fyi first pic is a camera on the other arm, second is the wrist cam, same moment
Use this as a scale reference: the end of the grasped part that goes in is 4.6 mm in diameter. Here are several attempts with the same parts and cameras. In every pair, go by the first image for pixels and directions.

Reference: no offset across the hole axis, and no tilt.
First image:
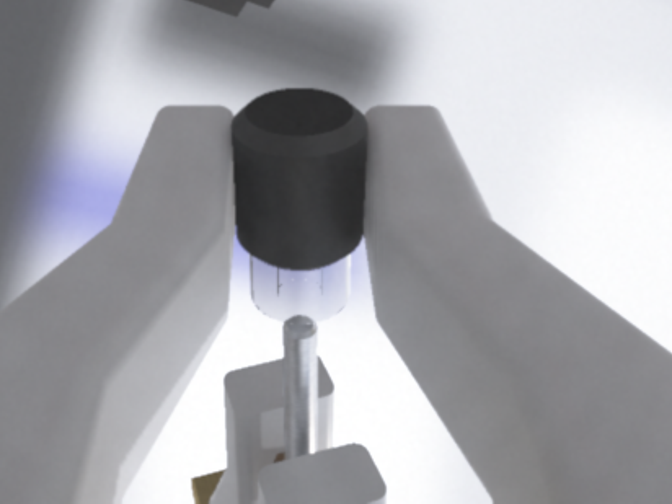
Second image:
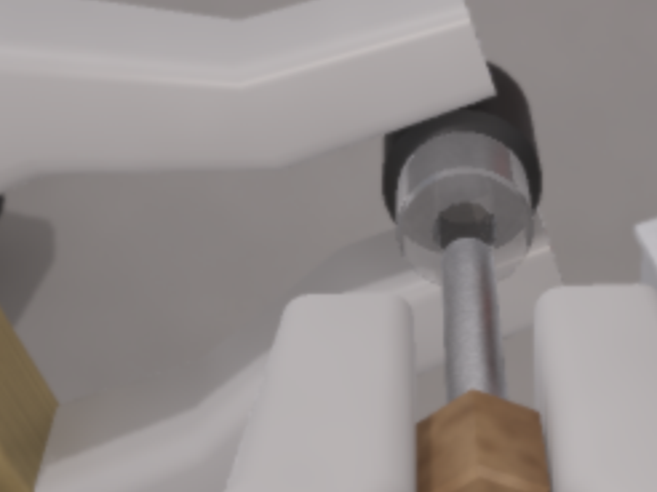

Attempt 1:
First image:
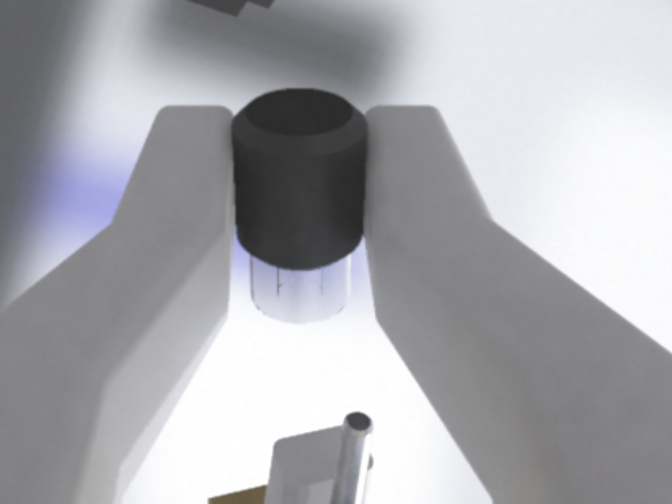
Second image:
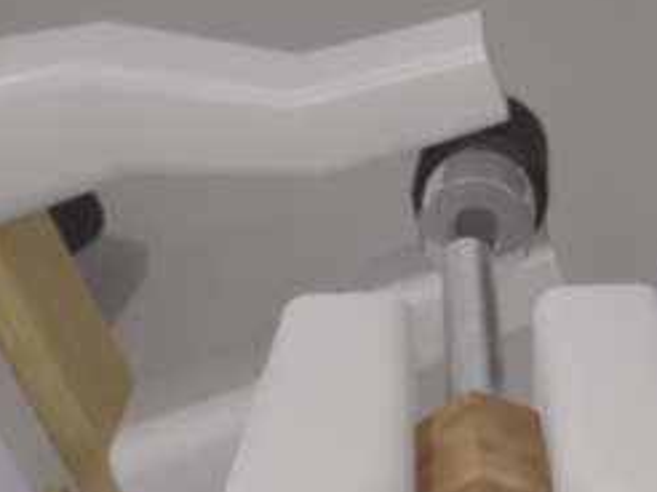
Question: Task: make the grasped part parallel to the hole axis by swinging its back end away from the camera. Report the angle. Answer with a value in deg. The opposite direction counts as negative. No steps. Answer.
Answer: -3

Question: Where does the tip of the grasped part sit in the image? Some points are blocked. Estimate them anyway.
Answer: [359, 421]

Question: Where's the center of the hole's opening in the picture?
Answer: [299, 293]

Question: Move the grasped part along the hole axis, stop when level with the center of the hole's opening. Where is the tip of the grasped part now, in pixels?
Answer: [364, 276]

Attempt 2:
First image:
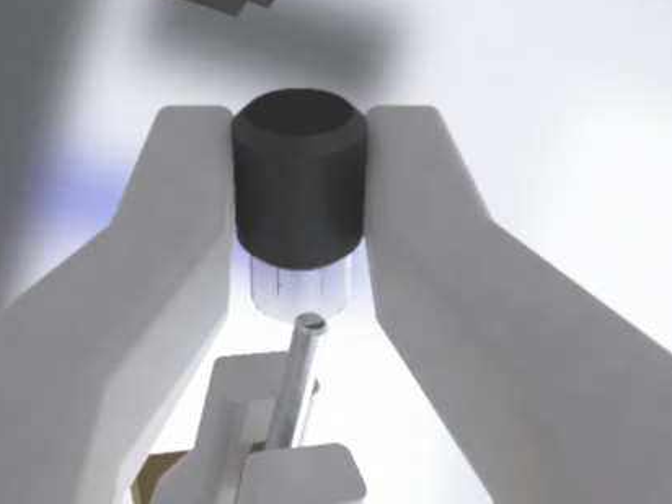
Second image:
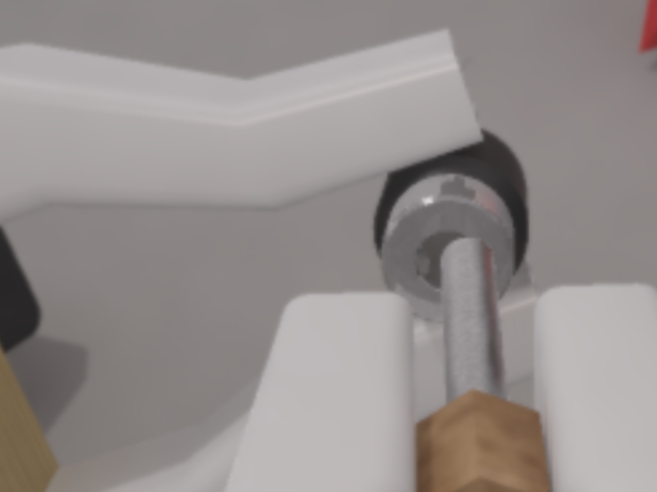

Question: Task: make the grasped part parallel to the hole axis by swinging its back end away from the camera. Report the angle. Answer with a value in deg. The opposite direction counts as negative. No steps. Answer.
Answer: 1

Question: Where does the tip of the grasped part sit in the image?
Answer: [312, 320]

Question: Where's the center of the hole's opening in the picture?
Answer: [299, 293]

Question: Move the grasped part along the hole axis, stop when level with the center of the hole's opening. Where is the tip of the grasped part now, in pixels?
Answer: [312, 279]

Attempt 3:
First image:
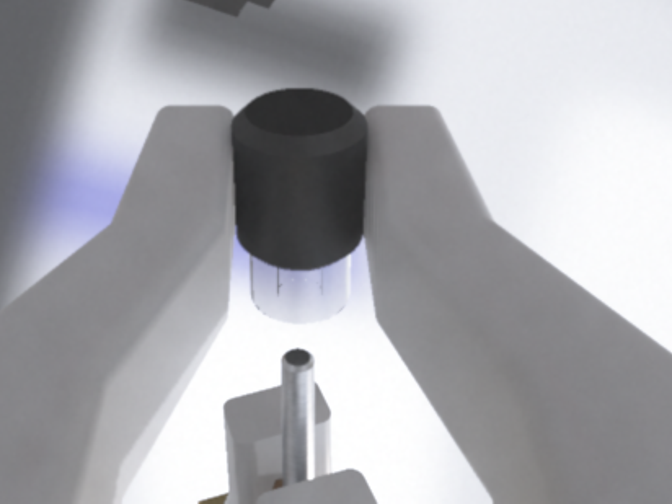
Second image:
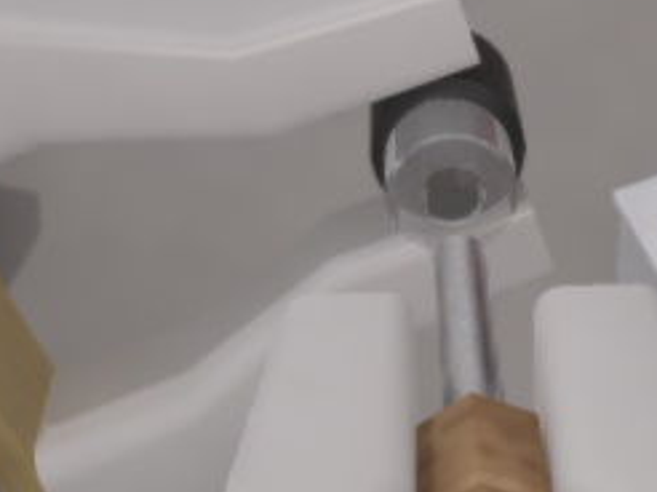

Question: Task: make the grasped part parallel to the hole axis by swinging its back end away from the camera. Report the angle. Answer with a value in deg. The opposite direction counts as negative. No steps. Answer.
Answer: 0

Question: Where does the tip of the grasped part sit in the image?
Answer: [297, 356]

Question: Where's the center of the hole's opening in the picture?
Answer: [299, 293]

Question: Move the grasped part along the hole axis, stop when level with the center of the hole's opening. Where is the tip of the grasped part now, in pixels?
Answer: [297, 293]

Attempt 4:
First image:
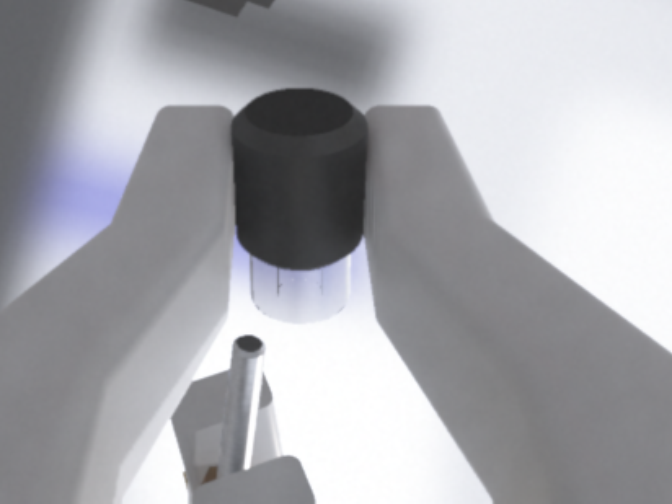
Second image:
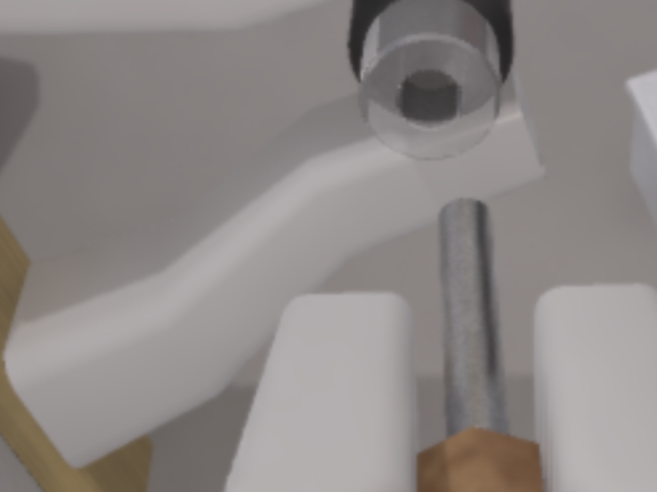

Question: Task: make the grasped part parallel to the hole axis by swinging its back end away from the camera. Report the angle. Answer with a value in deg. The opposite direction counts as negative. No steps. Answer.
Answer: 1

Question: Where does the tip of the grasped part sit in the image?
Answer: [249, 343]

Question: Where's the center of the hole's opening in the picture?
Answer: [299, 293]

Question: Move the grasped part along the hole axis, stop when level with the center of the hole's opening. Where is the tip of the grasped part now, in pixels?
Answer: [247, 290]

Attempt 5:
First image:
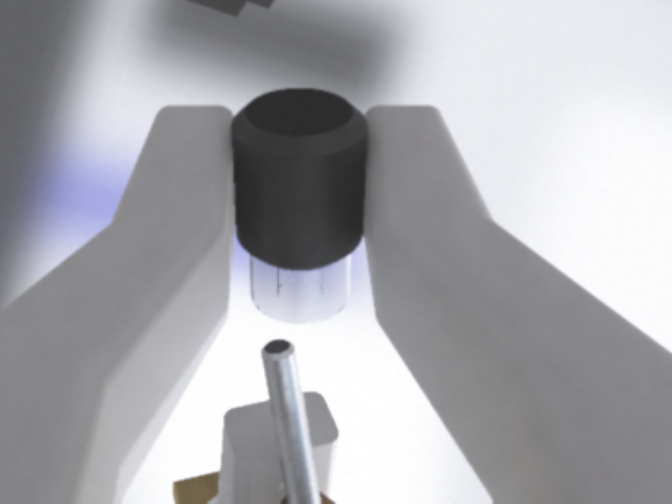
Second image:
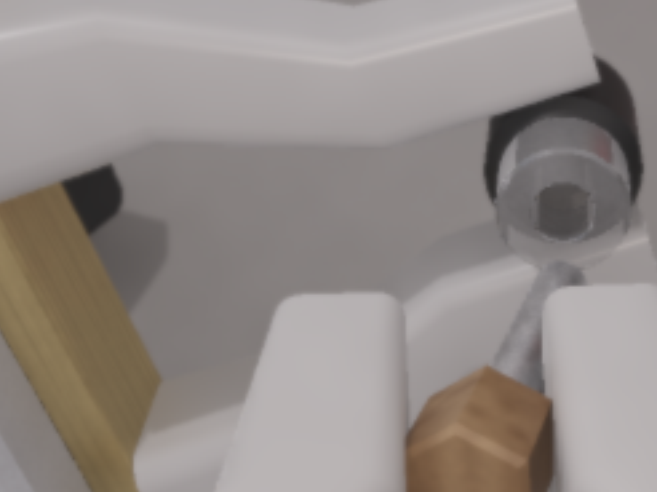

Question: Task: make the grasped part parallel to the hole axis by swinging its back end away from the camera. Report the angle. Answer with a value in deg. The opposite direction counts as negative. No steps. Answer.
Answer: 8

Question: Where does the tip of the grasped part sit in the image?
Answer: [277, 346]

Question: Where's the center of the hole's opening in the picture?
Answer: [299, 293]

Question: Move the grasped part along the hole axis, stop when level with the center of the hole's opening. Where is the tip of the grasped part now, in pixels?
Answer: [276, 299]
